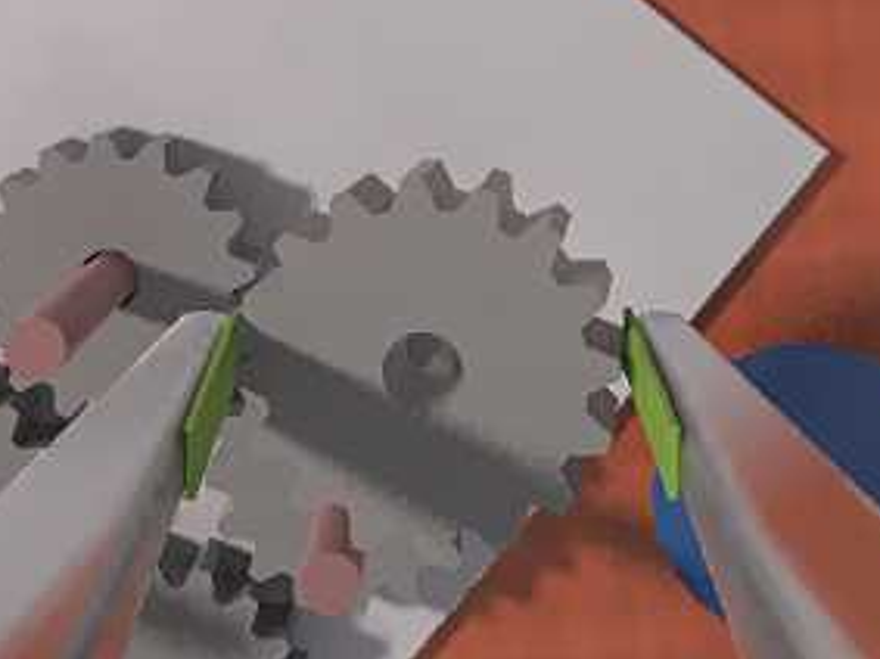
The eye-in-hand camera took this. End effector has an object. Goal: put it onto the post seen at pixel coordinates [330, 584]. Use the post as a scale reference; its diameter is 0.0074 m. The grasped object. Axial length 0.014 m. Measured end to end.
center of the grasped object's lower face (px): (442, 340)
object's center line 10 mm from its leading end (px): (428, 363)
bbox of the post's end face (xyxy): [299, 553, 362, 615]
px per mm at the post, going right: 8.5
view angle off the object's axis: 17.0°
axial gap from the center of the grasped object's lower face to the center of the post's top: 4 mm
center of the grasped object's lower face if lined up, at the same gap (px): (328, 595)
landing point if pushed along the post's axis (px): (442, 333)

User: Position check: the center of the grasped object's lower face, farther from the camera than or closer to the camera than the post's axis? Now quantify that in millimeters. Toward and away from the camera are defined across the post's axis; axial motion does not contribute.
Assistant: 31 mm closer

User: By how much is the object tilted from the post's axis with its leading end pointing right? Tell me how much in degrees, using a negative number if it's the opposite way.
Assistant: +9.0

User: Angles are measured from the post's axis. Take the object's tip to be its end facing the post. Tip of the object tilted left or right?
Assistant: Right

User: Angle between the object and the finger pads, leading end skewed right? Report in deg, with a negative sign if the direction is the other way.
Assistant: +9.2
